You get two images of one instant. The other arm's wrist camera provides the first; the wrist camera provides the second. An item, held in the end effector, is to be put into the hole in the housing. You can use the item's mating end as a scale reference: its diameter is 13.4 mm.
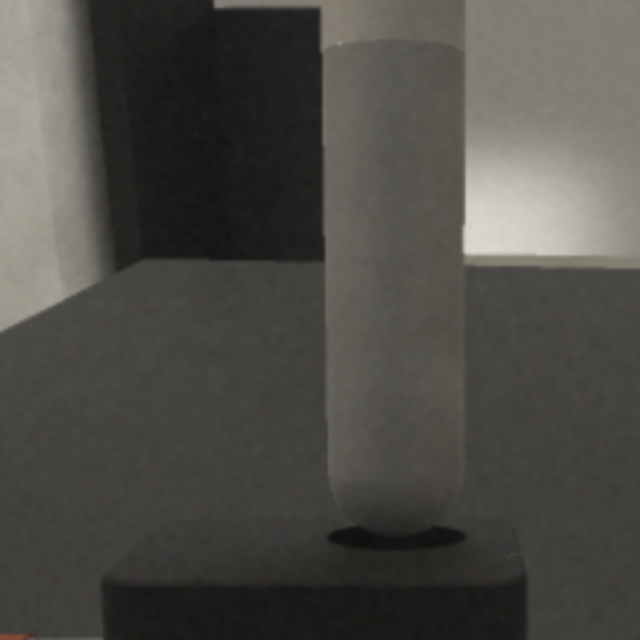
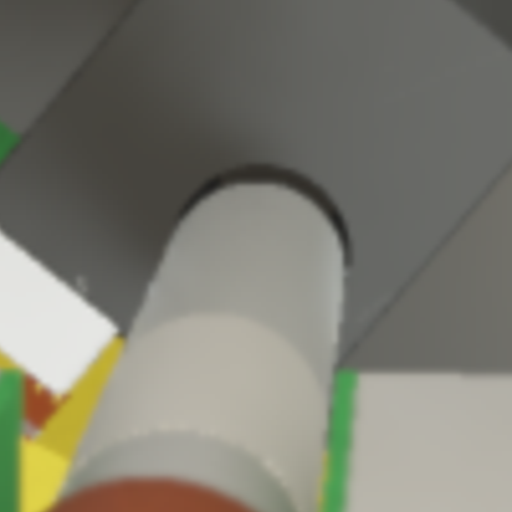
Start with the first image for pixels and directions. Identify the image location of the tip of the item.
(396, 534)

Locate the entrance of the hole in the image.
(396, 536)

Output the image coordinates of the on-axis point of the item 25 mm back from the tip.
(395, 279)

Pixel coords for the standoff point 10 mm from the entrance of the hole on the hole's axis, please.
(395, 436)

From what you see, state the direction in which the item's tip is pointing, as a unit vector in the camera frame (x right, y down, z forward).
[0.00, 0.99, 0.15]

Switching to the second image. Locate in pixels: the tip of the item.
(260, 252)

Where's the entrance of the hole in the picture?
(260, 252)

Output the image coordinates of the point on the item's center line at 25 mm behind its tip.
(237, 335)

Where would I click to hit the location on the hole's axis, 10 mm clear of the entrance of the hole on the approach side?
(252, 282)

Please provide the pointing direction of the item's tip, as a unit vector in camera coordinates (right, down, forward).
[0.00, -0.12, 0.99]

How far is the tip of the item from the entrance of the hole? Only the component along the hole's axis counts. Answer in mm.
0 mm

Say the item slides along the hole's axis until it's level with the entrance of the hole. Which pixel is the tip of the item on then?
(260, 252)

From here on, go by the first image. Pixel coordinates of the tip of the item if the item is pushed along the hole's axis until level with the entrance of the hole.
(396, 536)

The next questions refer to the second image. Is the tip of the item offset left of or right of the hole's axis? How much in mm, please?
0 mm

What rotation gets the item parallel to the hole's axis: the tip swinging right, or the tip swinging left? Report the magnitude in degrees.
0°
